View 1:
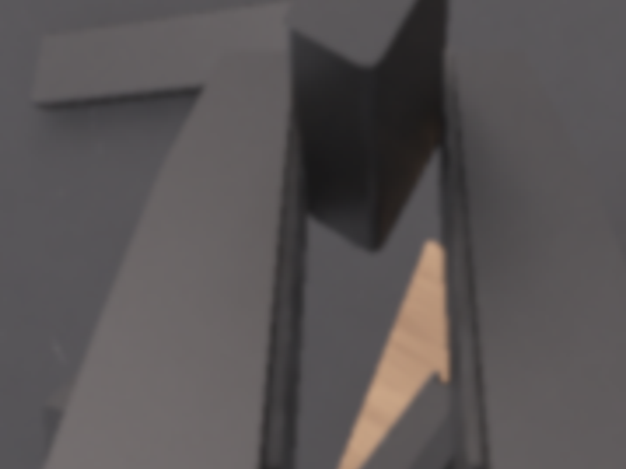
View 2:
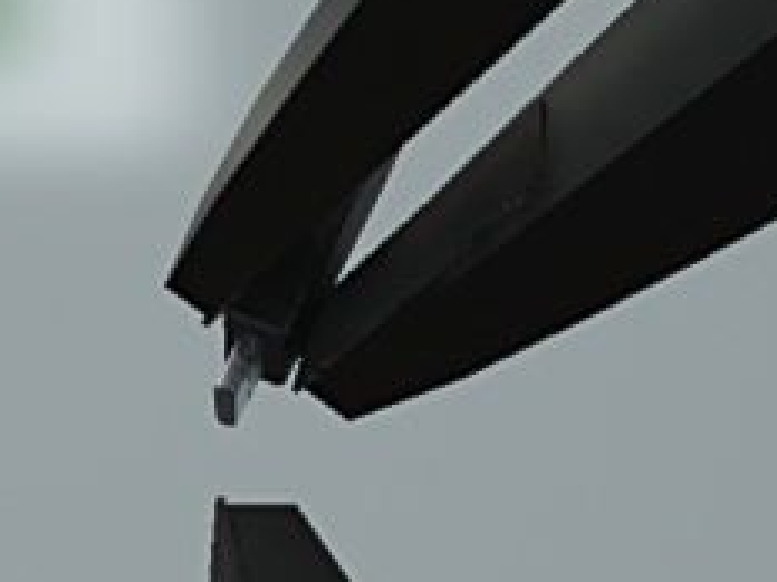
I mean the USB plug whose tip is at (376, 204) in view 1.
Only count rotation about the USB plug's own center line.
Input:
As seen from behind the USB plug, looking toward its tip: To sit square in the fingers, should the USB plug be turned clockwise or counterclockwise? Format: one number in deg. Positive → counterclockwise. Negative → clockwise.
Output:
30
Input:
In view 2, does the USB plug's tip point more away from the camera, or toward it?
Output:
toward
